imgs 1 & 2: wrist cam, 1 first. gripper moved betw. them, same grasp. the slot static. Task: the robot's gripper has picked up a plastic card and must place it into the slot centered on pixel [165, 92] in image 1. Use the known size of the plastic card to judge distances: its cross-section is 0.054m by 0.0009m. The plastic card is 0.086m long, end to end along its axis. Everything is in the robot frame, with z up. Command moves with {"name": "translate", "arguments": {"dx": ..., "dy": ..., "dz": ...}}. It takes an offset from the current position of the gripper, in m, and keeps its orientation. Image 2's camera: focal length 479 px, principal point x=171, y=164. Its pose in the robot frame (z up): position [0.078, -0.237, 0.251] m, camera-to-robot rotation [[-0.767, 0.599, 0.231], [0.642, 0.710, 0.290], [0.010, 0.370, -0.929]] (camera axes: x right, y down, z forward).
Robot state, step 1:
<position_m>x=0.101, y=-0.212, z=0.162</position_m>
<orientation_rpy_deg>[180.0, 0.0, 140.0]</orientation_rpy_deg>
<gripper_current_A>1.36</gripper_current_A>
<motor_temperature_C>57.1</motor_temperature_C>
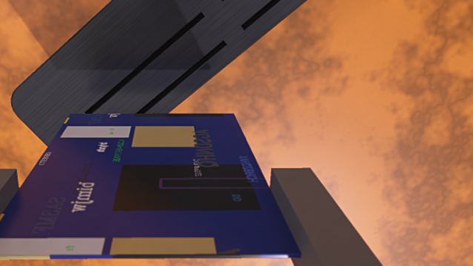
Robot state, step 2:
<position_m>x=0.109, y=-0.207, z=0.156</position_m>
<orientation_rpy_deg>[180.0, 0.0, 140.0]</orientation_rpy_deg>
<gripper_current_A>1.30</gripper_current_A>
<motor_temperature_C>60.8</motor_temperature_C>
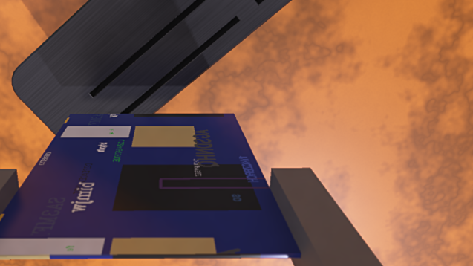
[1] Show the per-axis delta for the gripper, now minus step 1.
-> x=0.008, y=0.005, z=-0.006
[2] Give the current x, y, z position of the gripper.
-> x=0.109, y=-0.207, z=0.156
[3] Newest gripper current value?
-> 1.30 A
